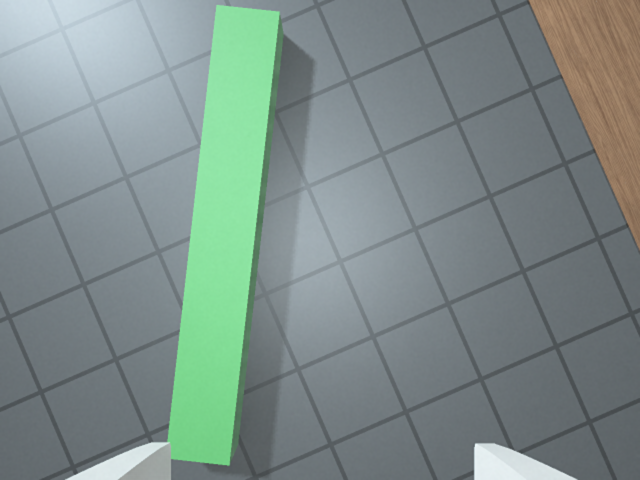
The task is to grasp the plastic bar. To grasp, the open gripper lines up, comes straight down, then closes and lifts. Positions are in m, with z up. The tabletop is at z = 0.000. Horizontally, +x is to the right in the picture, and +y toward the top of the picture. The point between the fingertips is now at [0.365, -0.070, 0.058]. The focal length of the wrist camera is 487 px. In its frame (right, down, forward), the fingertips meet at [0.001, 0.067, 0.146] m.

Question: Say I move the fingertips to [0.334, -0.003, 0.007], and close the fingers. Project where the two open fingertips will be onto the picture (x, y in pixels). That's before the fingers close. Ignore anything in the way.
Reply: [135, 241] and [358, 241]

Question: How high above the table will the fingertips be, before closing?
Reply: 0.007 m

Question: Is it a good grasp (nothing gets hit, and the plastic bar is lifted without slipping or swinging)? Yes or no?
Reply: Yes

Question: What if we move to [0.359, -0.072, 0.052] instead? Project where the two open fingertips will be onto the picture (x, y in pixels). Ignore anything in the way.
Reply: [158, 460] and [449, 461]

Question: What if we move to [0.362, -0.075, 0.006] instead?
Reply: [204, 417] and [427, 417]

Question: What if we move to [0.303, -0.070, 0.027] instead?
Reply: [28, 423] and [277, 424]

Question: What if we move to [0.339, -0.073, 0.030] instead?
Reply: [123, 435] and [378, 436]

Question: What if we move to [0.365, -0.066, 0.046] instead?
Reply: [183, 432] and [462, 433]

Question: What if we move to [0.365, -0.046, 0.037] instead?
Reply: [190, 364] and [455, 365]
